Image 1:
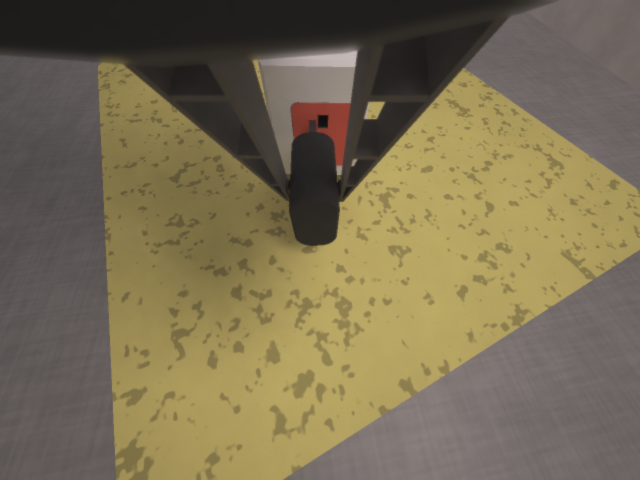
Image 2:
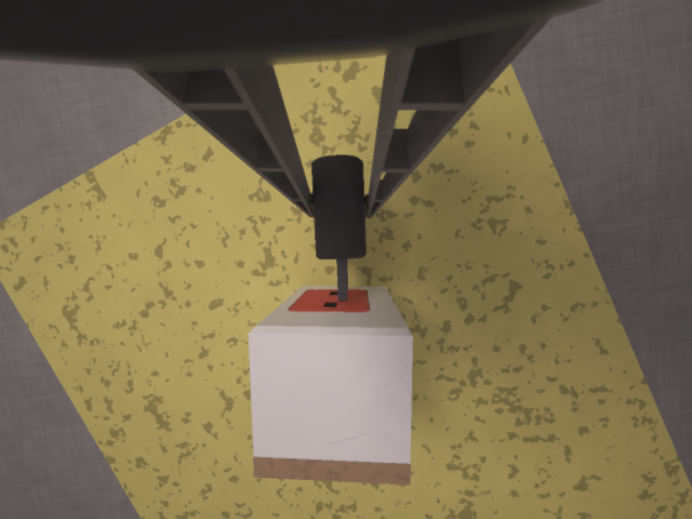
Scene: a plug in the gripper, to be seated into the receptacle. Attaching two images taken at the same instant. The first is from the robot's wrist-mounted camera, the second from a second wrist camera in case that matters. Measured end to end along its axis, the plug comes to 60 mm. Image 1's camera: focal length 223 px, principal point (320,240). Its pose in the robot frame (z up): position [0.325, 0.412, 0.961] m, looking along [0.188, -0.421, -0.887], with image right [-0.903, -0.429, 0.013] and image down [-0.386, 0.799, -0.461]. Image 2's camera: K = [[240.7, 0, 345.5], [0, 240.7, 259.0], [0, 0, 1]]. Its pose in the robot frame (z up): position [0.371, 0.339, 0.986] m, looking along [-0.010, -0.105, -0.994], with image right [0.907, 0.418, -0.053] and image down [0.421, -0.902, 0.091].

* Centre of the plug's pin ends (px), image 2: (343,294)
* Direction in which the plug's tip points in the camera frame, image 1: [-0.03, -0.89, 0.45]
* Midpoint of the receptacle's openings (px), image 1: (322,138)
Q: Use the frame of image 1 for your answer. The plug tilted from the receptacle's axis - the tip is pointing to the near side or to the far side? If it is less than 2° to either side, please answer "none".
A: none
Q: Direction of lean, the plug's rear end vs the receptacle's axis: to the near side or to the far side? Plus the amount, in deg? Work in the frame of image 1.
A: 1° to the far side
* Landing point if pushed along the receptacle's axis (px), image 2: (343,298)
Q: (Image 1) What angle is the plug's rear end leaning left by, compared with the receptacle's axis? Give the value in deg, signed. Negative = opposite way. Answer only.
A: -2
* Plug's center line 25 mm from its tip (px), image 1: (314,172)
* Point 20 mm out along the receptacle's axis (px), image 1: (322,163)
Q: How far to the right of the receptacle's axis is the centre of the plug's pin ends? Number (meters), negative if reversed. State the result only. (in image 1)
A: -0.0053
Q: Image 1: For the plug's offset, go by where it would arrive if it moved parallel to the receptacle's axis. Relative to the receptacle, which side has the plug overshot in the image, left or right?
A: Left
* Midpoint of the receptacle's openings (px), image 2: (333,298)
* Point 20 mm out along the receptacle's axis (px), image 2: (332,257)
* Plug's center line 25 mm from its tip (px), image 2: (341,243)
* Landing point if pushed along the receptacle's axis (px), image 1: (313,139)
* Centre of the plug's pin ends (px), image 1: (313,141)
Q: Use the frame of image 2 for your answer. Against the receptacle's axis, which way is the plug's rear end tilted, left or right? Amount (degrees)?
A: 2° left
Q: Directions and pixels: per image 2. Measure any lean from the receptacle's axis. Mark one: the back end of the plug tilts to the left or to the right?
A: left
